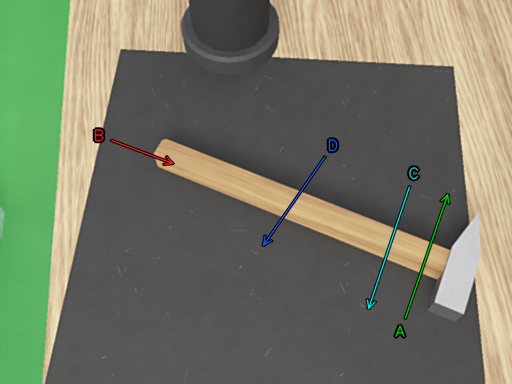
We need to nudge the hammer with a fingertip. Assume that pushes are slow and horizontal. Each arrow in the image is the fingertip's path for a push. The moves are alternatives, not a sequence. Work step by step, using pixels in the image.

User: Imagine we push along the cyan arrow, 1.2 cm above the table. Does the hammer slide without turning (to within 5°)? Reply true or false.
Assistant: Center of mass: [429, 260]
Path: [409, 186] to [368, 308]
Looking along the push, its line passes 3.1 cm right of the center of mass.
Pushing on the right turns it counterclockwise.
Answer: false

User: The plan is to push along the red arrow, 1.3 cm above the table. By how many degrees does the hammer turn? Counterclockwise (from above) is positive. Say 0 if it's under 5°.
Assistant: Center of mass: [429, 260]
Path: [111, 140] to [172, 163]
Looking along the push, its line passes 0.1 cm right of the center of mass.
That leaves almost no lever to turn it.
Answer: 0
